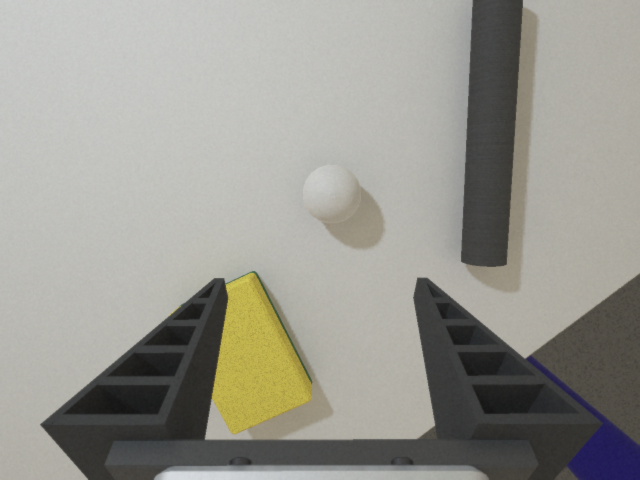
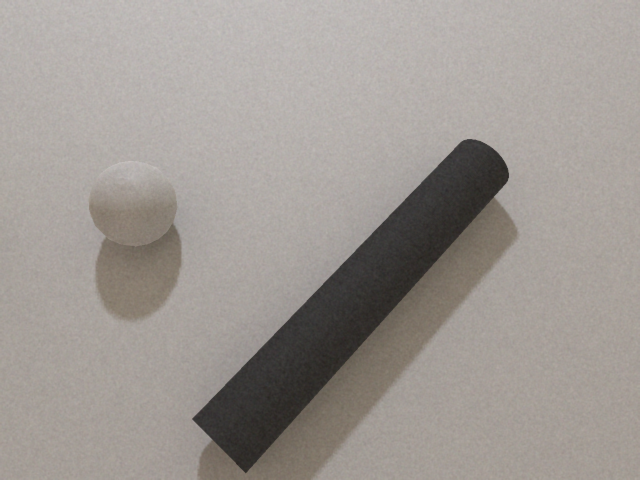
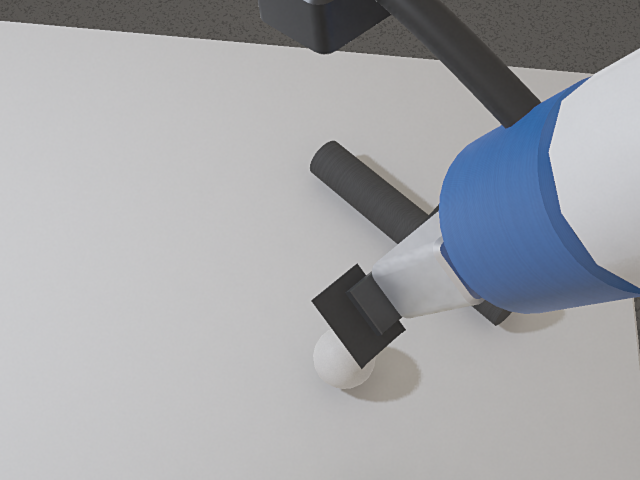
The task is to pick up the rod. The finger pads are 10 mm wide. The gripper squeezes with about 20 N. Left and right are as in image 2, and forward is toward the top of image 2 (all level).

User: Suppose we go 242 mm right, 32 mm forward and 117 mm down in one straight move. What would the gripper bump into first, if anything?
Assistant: Nothing
